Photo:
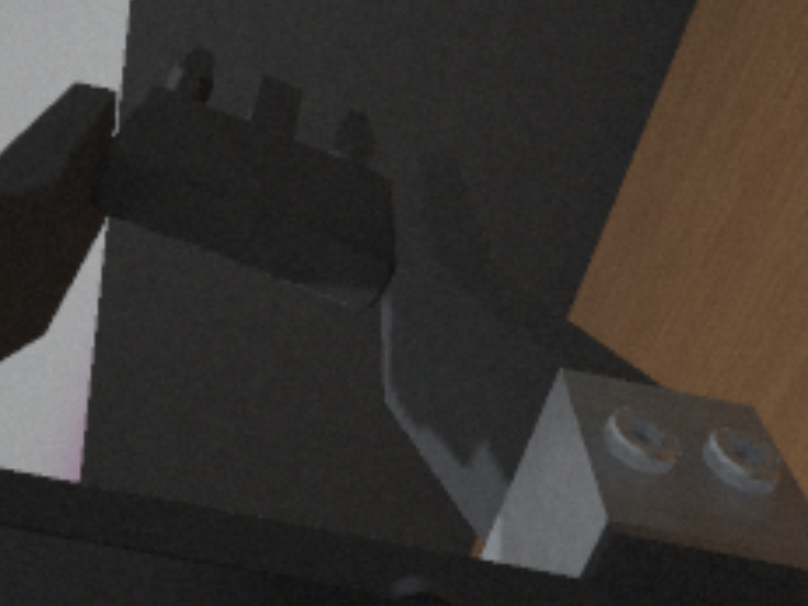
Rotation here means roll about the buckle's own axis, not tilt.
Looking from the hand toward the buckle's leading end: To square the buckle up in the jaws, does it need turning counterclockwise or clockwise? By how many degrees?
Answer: 11° counterclockwise
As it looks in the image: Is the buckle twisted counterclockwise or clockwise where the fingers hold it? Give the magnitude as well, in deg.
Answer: 11° clockwise
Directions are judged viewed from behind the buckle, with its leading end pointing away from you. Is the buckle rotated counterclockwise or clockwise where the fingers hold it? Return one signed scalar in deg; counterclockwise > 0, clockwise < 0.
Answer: -11
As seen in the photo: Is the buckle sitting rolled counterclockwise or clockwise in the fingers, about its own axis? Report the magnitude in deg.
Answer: 11° clockwise
